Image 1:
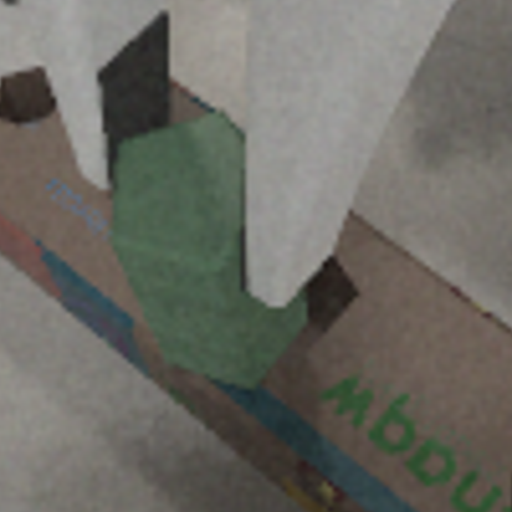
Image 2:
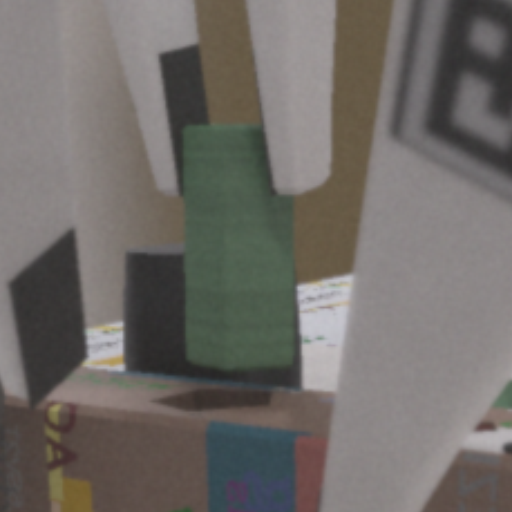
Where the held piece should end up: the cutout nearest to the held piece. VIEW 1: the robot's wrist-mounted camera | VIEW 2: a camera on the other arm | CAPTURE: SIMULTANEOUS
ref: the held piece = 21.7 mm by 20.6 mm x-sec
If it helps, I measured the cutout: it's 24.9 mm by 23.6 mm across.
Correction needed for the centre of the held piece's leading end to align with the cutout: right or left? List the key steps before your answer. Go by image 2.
Tip at (244, 362), cutout at (215, 399)
Gap along the axis ≈ 5.6 mm
Pushed straight in, it lands at (245, 391)
Its miss has a component of 30.3 px right
Scale that way ≈ 5.17 px/mm
Offset = 30.3 / 5.17 = 5.9 mm
So: left

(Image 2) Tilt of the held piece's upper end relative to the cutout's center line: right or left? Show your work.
Tip at (244, 362)
30 mm back along its center line: (244, 205)
If it were straight, that would be at (239, 205)
The difference has a component of 4.2 px right
At about 5.29 px/mm, that's 4.2 / 5.29 = 0.8 mm
Its upper end leans asin(0.8 / 30) = 2° that way, so its tip points left
So: right

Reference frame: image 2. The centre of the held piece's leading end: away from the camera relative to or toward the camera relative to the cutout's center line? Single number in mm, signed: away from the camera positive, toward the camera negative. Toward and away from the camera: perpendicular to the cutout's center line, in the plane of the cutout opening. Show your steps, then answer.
Image 2: tip at (244, 362), cutout at (215, 399)
Image 1: tip at (231, 322), cutout at (274, 288)
Let g be the gap along the axis, d the offset away from image 2's camera, and s the offset to the right in image 2
s ≈ 5.9 mm
In image 2 it looks 6.8 mm out along the axis: 0.98 g + 0.17 d = 6.8
In image 1 it looks -3.9 mm out along the axis: 0.37 g - 0.92 d + 0.15 s = -3.9
Solving: g = 5.6 mm, d = 7.5 mm
So: 7.5

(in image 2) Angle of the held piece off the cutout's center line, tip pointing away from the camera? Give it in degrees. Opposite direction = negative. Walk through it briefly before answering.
If it were straight, the held piece would be seen about 81° from end-on
It's seen about 80° from end-on
Its upper end leans 81 - 80 = 1° toward the camera, so its tip points away from the camera
So: 1

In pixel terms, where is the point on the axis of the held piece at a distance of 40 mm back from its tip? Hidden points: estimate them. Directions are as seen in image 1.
(194, 204)

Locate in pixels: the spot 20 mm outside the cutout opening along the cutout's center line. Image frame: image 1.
(265, 237)

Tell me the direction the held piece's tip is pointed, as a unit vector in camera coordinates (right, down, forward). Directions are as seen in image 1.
[0.13, 0.40, 0.91]

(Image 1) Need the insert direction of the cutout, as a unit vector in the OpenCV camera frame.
[0.11, 0.38, 0.92]

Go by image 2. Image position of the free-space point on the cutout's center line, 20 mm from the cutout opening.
(211, 293)

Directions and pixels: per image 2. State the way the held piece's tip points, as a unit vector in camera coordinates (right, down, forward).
[0.02, 0.96, 0.28]

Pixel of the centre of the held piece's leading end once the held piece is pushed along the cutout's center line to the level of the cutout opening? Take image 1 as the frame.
(235, 335)
